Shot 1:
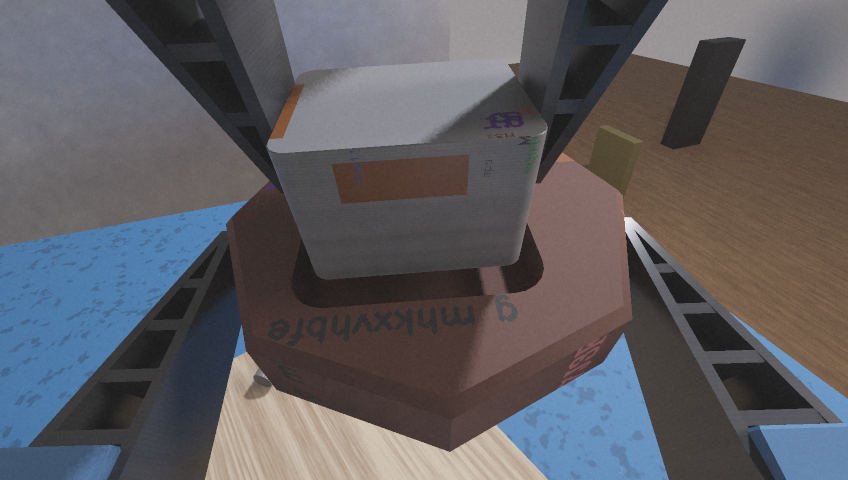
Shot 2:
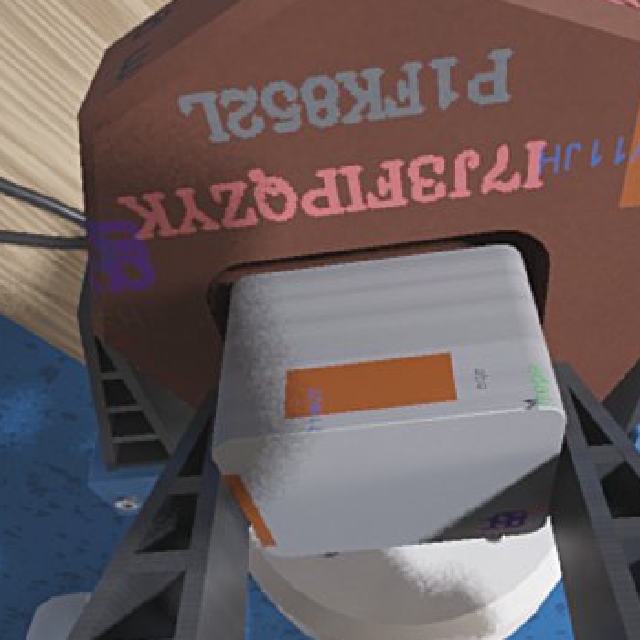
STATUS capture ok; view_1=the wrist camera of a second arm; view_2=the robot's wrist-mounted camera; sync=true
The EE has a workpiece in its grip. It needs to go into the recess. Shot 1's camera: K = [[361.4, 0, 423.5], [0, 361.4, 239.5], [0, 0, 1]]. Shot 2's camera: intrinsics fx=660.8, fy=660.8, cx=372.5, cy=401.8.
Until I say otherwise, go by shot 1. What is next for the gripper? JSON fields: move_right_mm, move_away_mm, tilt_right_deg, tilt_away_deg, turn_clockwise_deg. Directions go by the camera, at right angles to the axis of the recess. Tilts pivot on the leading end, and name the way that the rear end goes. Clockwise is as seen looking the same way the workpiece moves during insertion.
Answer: {"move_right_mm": 0.0, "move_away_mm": -1.8, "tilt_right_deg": 0, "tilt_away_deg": 0, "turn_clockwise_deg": 0}
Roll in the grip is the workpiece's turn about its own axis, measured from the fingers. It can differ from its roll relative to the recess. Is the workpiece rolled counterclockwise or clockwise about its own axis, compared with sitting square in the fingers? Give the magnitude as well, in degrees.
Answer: Counterclockwise, 3°
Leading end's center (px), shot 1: (414, 219)
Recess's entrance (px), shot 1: (414, 226)
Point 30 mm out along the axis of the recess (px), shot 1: (402, 60)
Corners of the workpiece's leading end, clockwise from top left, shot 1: (330, 184), (491, 173), (523, 264), (312, 281)
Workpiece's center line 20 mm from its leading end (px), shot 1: (407, 123)
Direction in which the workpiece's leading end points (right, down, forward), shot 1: [0.04, 0.71, 0.71]
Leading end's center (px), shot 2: (384, 337)
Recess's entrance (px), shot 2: (385, 345)
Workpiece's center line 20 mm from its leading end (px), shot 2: (393, 463)
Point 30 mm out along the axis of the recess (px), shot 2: (401, 548)
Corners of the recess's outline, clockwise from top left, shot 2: (191, 269), (555, 223), (534, 404), (263, 433)
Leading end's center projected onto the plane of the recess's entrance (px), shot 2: (384, 336)
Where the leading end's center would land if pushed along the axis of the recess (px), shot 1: (414, 220)
